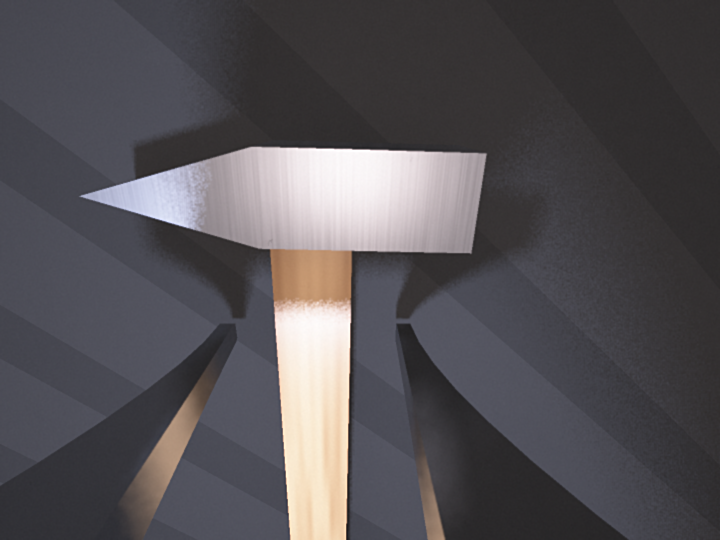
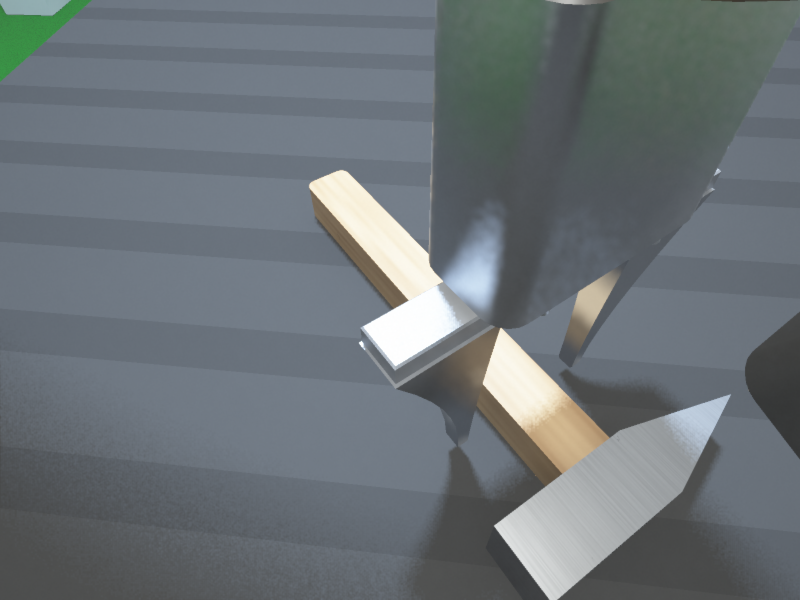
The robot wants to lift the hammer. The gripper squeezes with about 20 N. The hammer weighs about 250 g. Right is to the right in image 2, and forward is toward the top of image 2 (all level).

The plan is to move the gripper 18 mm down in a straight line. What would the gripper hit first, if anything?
The table
